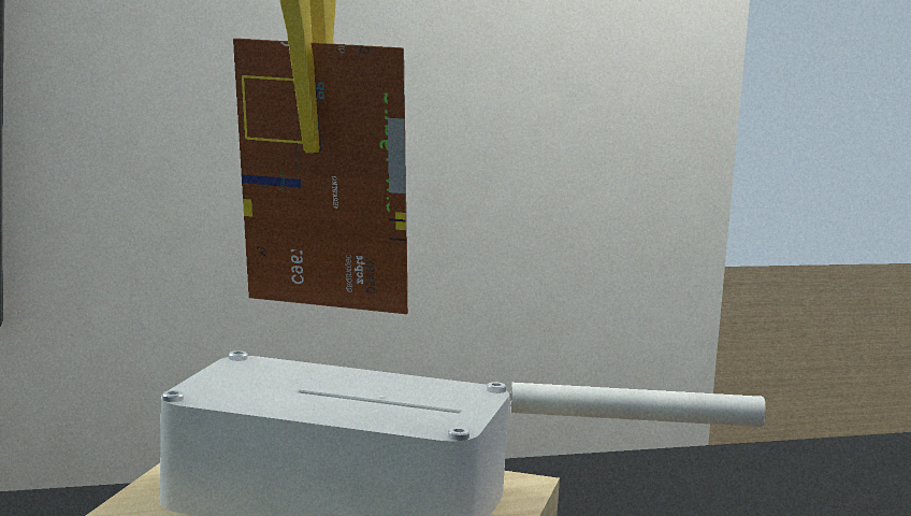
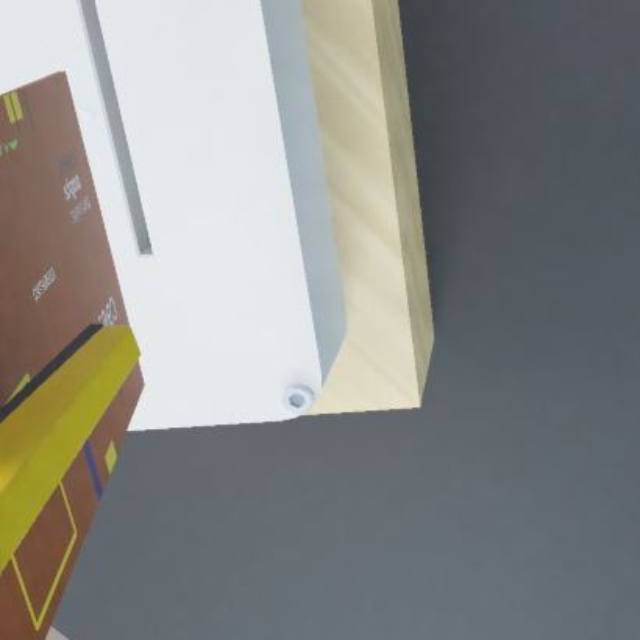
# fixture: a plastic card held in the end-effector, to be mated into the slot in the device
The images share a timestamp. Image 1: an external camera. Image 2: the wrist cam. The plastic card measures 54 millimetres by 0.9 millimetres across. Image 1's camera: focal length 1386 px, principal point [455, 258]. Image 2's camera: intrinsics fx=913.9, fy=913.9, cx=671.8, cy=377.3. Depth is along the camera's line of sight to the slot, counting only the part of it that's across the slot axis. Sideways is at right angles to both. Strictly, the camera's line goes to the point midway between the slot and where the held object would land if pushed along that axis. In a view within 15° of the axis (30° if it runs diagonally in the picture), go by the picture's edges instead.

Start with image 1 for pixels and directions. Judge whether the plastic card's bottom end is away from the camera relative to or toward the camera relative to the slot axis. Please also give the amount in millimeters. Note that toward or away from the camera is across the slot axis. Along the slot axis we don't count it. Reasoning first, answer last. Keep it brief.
Image 1: tip at [327, 305], slot at [377, 401]
Image 2: tip at [105, 238], slot at [113, 114]
Let g be the gap along the axis, d the offset away from image 1's camera, and s the offset to the right in image 1
s ≈ -17.6 mm
In image 1 it looks 30.0 mm out along the axis: 0.95 g + 0.3 d + 0.01 s = 30.0
In image 2 it looks 10.6 mm out along the axis: 0.38 g + 0.93 d + 0.01 s = 10.6
Solving: g = 32.3 mm, d = -1.6 mm
Answer: toward, 1.6 mm

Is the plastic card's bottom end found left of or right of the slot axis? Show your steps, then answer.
Tip at [327, 305], slot at [377, 401]
Gap along the axis ≈ 32.0 mm
Pushed straight in, it lands at [323, 400]
Its miss has a component of 53.8 px left
Scale that way ≈ 3.05 px/mm
Offset = 53.8 / 3.05 = 17.6 mm
Answer: left

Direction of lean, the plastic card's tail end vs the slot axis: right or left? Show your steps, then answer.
Tip at [327, 305]
50 mm back along its center line: [321, 157]
If it were straight, that would be at [332, 151]
The difference has a component of 10.4 px left
At about 3.21 px/mm, that's 10.4 / 3.21 = 3.2 mm
Its tail end leans asin(3.2 / 50) = 4° that way, so its tip points right
Answer: left

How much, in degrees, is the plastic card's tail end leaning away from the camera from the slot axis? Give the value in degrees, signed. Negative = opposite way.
-10
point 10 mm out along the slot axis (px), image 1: [379, 372]
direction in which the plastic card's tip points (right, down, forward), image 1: [0.00, 0.93, 0.37]
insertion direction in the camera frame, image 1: [-0.05, 0.98, 0.20]
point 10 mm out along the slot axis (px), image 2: [91, 121]
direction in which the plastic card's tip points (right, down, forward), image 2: [-0.34, -0.38, 0.86]
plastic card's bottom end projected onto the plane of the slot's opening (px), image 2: [169, 197]

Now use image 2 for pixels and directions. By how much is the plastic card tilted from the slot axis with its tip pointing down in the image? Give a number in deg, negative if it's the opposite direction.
-5
